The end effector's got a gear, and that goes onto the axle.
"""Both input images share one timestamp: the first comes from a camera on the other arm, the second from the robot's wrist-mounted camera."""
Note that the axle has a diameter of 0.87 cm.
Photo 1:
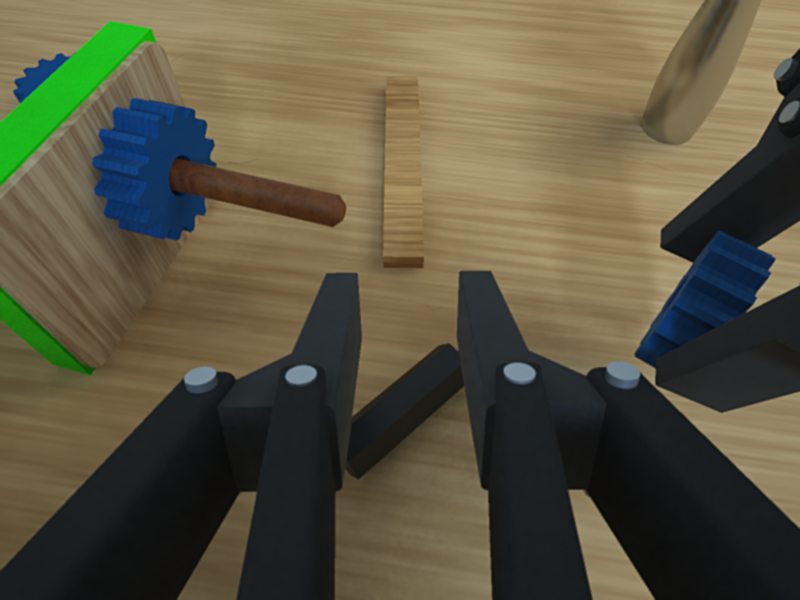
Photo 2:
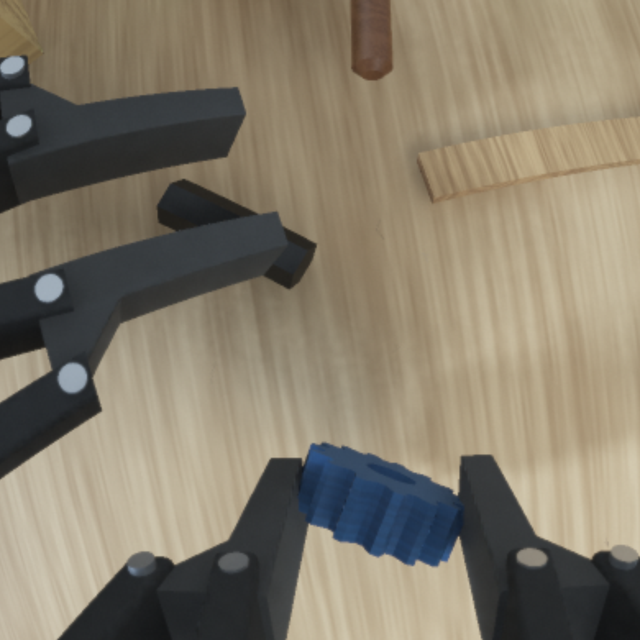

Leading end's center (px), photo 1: [674, 295]
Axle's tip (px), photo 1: [343, 212]
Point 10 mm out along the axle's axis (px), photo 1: [379, 221]
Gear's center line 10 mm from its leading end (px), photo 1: [714, 316]
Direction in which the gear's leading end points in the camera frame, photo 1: [-0.79, -0.52, 0.34]
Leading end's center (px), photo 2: [391, 473]
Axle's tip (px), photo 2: [372, 75]
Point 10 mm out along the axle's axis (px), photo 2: [373, 115]
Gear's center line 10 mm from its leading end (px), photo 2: [374, 516]
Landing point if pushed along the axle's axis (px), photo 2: [383, 86]
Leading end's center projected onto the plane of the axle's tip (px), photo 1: [347, 220]
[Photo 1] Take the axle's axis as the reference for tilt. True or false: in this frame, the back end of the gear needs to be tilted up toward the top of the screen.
True
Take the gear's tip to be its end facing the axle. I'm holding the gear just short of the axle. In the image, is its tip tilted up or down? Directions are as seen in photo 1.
Up
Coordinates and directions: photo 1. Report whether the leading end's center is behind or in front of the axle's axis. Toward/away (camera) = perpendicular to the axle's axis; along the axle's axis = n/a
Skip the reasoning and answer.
Behind
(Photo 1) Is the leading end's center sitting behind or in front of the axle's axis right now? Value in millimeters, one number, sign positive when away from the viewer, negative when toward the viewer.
5.6
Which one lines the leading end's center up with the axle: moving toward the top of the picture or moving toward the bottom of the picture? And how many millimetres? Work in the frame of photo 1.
Up, 1.7 mm
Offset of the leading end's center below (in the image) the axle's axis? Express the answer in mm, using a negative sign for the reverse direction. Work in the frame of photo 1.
1.7
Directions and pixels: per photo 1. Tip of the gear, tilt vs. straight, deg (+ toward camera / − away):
-14.8°
